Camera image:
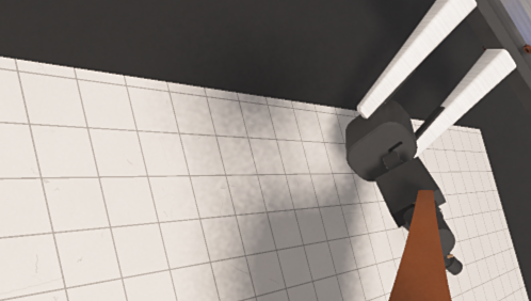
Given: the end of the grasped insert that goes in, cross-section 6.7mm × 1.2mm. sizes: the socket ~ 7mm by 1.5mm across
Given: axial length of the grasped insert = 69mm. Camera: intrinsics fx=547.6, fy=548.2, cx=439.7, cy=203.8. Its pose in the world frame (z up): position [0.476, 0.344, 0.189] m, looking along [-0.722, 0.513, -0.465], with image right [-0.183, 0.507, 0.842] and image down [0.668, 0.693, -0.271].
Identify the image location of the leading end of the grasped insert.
[389, 155]
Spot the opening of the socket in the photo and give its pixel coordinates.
[395, 147]
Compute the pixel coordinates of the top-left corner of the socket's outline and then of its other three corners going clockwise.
[387, 150], [400, 141], [402, 143], [389, 152]
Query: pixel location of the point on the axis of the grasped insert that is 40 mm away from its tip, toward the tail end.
[414, 200]
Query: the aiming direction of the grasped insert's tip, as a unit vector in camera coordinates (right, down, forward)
[-0.30, -0.47, 0.83]
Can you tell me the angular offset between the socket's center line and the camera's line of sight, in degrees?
29.1°
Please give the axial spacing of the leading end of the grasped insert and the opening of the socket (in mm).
6 mm
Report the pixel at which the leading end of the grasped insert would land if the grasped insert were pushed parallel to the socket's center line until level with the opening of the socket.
[388, 148]
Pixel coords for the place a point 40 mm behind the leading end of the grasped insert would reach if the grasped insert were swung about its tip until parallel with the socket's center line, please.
[398, 211]
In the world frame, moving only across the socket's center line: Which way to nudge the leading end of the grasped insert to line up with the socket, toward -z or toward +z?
+z
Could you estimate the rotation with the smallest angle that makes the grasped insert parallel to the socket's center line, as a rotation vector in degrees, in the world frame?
[-1, 10, 0]
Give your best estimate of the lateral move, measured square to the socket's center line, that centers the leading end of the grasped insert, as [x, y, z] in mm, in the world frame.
[-1.1, 1.2, 2.6]
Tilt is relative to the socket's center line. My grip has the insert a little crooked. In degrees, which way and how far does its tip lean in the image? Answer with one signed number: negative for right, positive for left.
9.0°
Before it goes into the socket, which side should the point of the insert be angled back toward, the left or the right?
It should be angled back toward the right.
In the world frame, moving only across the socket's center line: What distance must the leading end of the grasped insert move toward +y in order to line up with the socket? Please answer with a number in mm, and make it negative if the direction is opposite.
1
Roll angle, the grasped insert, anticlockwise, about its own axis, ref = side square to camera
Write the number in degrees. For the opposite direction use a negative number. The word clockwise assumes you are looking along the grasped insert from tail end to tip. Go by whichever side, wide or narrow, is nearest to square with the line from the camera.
-0.9
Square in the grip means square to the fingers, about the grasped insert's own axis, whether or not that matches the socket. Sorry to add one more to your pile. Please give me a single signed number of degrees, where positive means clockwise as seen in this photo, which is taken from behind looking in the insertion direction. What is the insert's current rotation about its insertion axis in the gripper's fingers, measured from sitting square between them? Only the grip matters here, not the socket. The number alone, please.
-21.5
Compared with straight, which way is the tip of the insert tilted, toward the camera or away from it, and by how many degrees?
Away from the camera, 4.4°
